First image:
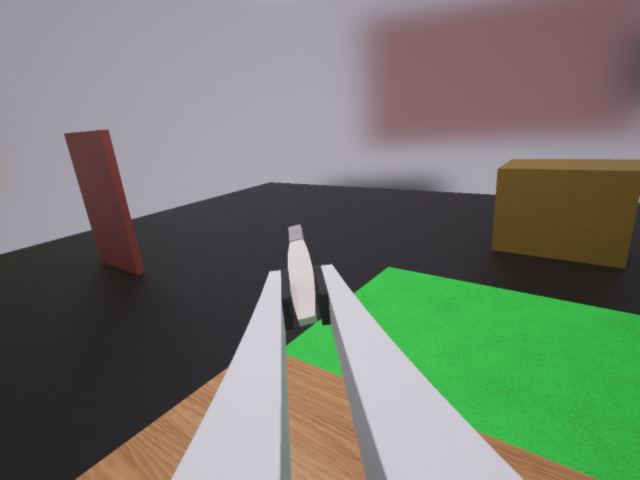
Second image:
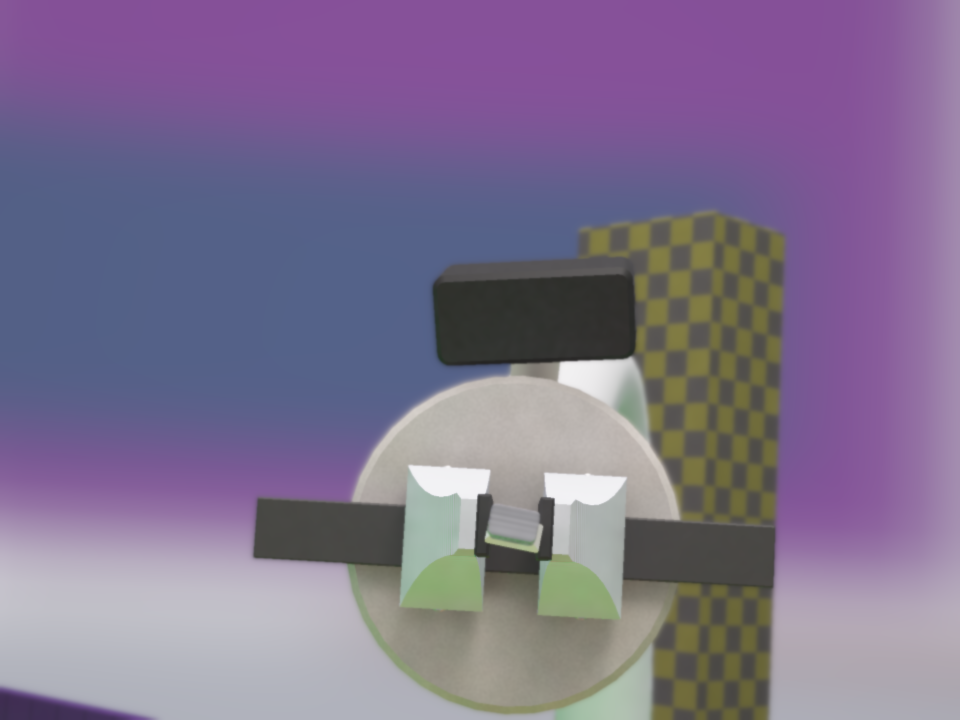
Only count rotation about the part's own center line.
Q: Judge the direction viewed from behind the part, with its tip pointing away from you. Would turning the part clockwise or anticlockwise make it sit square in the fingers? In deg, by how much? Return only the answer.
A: clockwise, 8°
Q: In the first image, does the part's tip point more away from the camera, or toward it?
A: away
